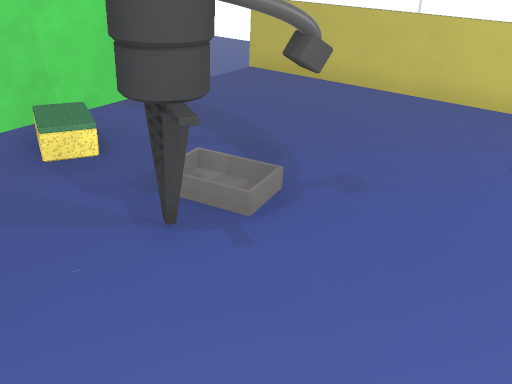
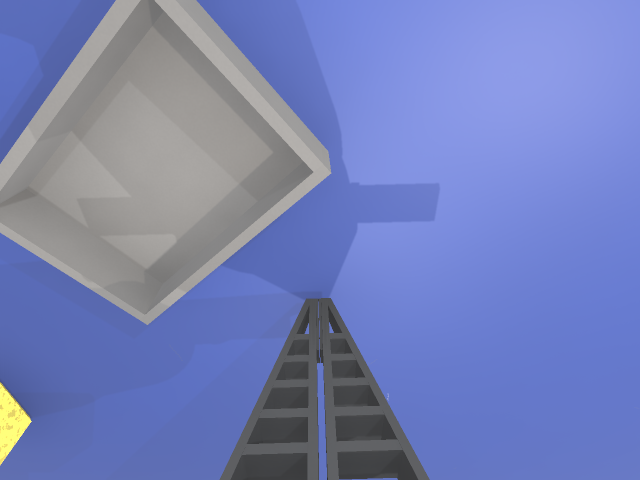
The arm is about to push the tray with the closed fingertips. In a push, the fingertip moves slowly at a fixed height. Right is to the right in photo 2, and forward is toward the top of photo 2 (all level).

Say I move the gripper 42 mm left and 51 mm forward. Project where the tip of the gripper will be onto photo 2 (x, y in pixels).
(211, 208)

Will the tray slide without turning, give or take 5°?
Yes

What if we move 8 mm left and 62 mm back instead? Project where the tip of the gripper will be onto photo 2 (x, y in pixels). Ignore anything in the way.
(304, 388)

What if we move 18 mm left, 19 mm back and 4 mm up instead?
(282, 339)
